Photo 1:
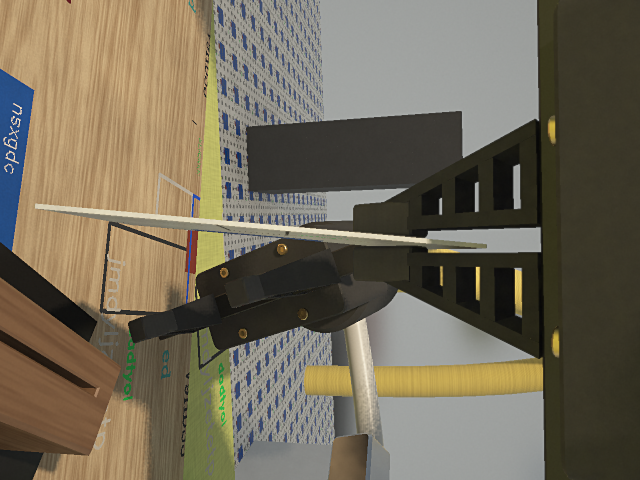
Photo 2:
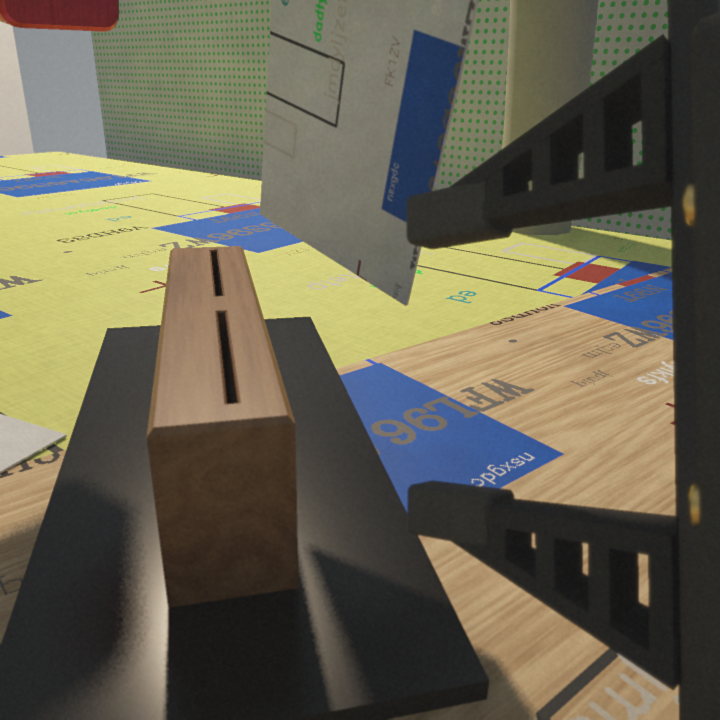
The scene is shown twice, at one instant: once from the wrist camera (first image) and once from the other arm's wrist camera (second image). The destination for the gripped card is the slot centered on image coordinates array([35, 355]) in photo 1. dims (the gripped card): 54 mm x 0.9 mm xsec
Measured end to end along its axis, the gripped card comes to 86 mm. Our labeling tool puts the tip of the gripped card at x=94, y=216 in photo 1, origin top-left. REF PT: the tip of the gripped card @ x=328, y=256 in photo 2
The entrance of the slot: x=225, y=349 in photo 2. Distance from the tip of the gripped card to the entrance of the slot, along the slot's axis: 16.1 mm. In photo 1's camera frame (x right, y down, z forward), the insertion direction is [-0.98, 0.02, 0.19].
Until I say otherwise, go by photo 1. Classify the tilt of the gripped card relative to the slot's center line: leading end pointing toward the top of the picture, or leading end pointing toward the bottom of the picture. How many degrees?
Up, 5°
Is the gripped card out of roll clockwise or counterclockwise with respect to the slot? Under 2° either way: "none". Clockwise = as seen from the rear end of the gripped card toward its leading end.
Counterclockwise
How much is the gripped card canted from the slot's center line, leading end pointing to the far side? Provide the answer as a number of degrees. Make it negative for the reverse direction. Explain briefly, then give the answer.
If it were straight, the gripped card would be seen about 53° from end-on
It's seen about 68° from end-on
Its rear end leans 68 - 53 = 15° to the far side, so its leading end points to the near side
=> -15
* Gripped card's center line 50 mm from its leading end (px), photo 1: x=300, y=235
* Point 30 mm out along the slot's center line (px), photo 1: x=147, y=357
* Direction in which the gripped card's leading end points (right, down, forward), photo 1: [-0.99, -0.09, -0.08]
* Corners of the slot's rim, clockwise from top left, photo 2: x=217, y=311, x=225, y=311, x=238, y=401, x=226, y=402
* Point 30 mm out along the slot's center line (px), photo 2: x=217, y=219
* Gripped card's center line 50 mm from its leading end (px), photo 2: x=356, y=49
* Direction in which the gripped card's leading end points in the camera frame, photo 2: [-0.15, 0.78, 0.61]
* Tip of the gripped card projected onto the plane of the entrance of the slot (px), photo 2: x=328, y=315
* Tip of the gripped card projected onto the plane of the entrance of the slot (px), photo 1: x=36, y=219
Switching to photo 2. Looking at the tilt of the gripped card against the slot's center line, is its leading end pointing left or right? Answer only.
Left
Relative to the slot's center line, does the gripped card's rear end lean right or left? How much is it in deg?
Right, 5°
